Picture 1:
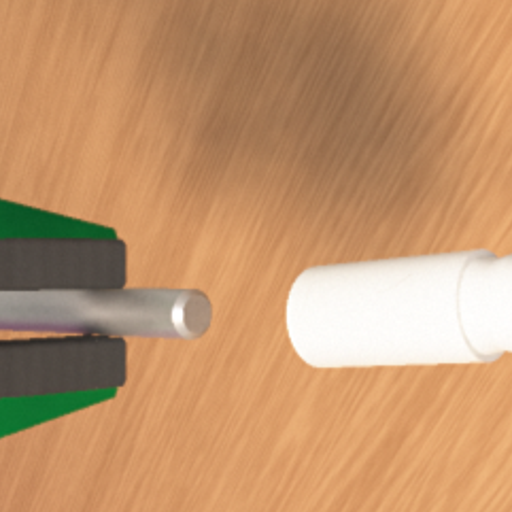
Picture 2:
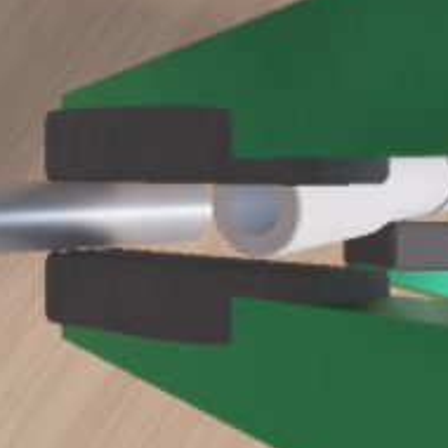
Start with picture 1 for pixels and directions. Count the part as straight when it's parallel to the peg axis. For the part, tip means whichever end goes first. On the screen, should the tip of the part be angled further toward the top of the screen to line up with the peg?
Yes
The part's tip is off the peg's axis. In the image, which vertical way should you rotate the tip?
Up
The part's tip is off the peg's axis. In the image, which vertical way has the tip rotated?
Down
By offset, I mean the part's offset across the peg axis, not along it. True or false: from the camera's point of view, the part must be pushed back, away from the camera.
False
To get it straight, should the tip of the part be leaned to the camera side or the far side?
Lean it 2° to the far side.
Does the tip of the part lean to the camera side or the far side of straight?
It leans to the camera side, by 2°.
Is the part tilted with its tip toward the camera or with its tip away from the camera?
It's tilted 2° with its tip toward the camera.
